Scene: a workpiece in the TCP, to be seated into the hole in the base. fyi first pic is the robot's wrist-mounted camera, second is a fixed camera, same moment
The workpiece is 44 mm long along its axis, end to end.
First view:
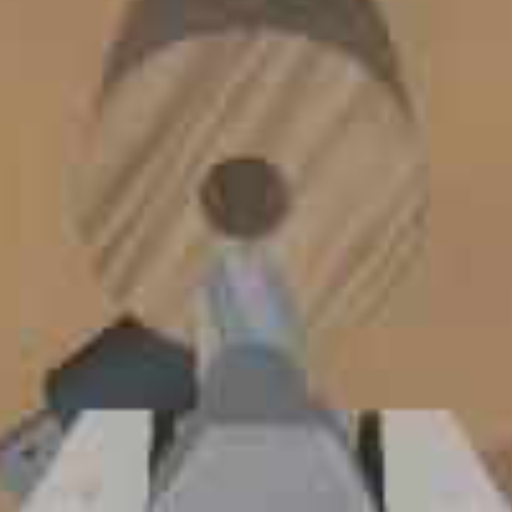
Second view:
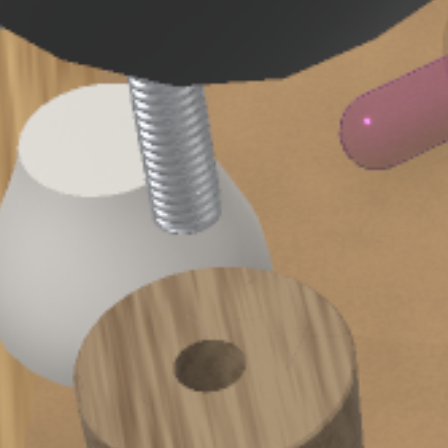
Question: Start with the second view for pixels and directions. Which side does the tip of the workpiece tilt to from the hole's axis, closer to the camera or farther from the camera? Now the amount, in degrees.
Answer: Closer, 4.9°
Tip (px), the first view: (242,295)
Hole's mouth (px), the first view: (244,197)
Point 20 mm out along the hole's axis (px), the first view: (242,276)
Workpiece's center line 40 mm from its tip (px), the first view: (262,496)
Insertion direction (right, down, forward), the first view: [0.00, -0.40, 0.92]
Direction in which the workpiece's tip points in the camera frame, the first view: [-0.04, -0.33, 0.94]
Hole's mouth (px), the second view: (209,365)
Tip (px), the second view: (187,214)
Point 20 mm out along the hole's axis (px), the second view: (190,240)
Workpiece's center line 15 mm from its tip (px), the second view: (168,99)
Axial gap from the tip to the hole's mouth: 24 mm
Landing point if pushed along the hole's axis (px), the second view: (210,365)
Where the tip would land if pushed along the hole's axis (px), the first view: (245,198)
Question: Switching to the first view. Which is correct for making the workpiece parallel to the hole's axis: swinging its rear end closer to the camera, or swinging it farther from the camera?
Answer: Farther
